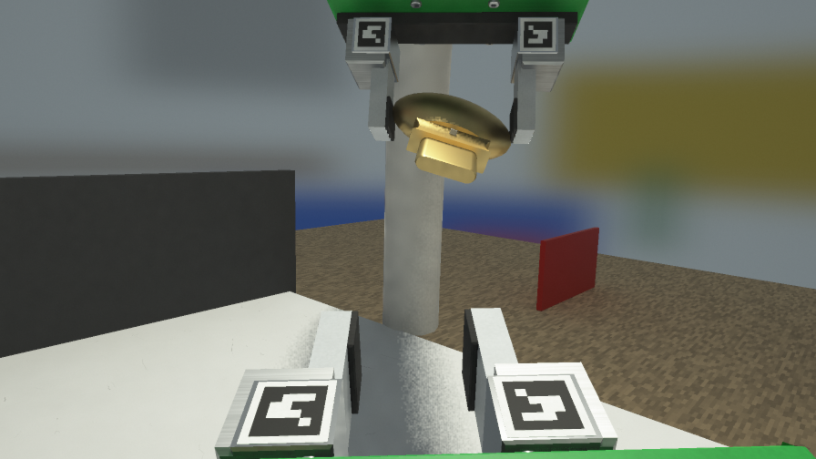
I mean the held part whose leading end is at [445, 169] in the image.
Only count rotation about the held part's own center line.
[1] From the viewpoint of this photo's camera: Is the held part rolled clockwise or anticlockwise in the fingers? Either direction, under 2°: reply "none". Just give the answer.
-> Clockwise

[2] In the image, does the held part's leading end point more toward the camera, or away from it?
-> Toward
